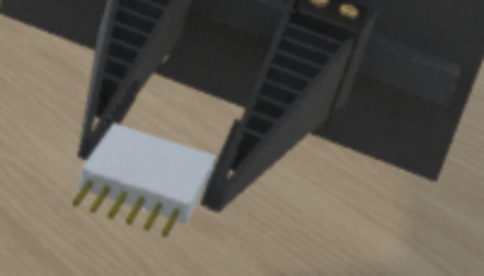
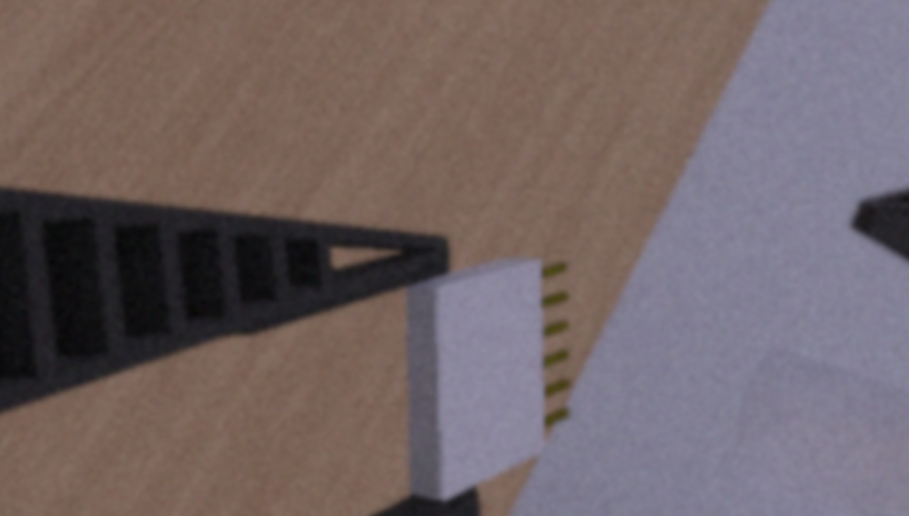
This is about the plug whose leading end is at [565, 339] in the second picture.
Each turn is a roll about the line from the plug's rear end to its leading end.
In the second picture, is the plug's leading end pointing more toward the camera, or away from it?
away
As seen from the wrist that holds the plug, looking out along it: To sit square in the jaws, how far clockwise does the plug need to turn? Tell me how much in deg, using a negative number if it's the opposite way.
-6
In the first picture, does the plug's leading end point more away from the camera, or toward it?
toward
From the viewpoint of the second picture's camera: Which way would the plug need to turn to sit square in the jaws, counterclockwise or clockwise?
counterclockwise
